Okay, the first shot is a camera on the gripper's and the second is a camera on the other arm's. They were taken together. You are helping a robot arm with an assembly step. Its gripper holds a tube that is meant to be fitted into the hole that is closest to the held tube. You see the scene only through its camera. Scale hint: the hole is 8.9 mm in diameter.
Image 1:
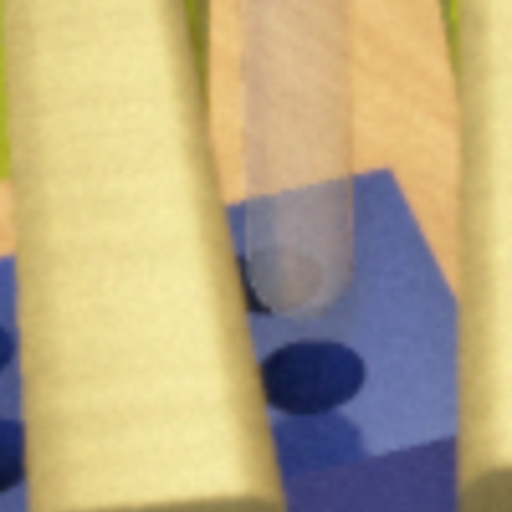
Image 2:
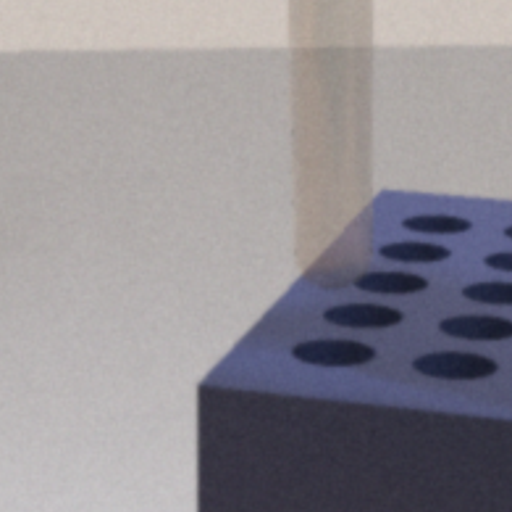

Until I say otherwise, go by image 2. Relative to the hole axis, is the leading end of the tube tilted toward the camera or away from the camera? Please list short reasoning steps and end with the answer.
If it were straight, the tube would be seen about 73° from end-on
It's seen about 69° from end-on
Its upper end leans 73 - 69 = 4° toward the camera, so its leading end points away from the camera
Final answer: Away
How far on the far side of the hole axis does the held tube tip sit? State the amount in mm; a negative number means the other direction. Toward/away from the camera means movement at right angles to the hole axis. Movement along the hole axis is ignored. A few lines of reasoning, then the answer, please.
Image 2: leading end at (333, 286), hole at (333, 352)
Image 1: leading end at (301, 306), hole at (309, 376)
Let g be the gap along the axis, d the offset away from image 2's camera, and s the offset to the right in image 2
s ≈ -0.2 mm
In image 2 it looks 6.7 mm out along the axis: 0.95 g + 0.32 d = 6.7
In image 1 it looks 0.0 mm across the axis (right is positive): -0.91 d - 0.42 s = 0.0
Solving: g = 7.0 mm, d = 0.1 mm
Final answer: +0.1
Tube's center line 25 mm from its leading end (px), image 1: (295, 32)
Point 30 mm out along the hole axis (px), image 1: (274, 56)
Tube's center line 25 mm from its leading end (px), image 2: (331, 41)
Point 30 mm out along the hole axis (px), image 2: (340, 60)
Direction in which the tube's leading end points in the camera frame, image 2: [0.02, 0.88, 0.47]
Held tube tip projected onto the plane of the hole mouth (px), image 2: (331, 352)
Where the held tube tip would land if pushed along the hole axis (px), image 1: (309, 378)
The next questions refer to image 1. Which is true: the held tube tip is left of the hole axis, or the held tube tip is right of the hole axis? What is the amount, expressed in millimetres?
0.0 mm
